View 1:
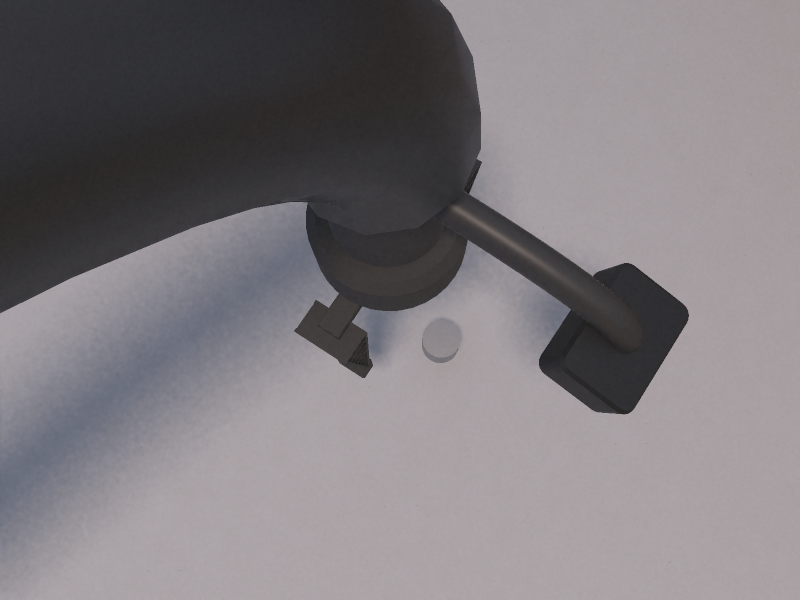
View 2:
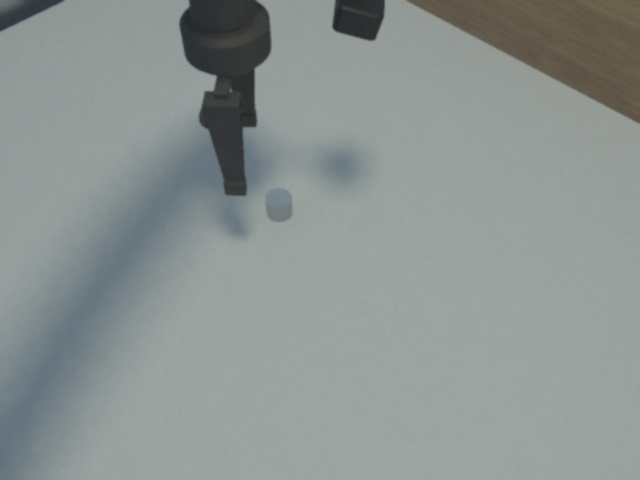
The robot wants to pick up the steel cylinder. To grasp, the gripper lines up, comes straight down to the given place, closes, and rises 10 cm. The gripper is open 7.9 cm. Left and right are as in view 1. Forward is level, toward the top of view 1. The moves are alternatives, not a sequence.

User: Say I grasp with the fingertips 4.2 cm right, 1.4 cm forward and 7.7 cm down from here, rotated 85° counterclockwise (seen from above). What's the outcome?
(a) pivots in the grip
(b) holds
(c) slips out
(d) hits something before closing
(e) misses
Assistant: e

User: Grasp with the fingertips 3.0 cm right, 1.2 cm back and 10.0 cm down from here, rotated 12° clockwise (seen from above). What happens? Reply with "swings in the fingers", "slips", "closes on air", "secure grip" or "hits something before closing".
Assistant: hits something before closing

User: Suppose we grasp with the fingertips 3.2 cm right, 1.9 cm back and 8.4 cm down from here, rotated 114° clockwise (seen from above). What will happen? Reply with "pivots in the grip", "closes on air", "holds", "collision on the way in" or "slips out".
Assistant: holds

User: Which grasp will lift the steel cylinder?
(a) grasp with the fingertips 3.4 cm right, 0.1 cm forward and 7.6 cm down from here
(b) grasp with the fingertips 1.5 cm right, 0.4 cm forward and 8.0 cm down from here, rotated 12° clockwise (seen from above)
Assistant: (a)

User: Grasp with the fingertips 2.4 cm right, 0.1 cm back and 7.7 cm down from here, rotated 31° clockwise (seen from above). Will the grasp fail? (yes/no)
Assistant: no
